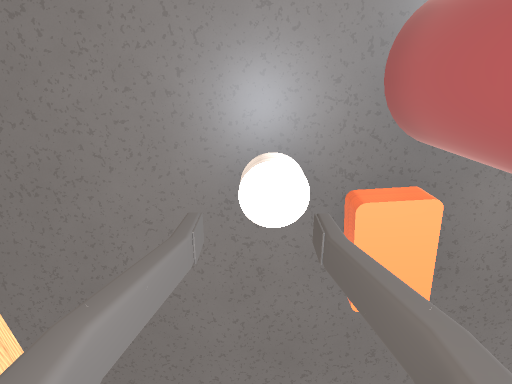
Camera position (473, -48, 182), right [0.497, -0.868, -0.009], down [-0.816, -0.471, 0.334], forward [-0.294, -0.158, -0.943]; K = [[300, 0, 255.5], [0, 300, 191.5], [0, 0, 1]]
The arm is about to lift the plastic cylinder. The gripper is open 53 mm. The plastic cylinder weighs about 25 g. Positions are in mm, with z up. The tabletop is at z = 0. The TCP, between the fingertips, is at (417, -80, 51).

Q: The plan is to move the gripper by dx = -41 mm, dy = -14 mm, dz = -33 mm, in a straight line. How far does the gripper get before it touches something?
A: All the way
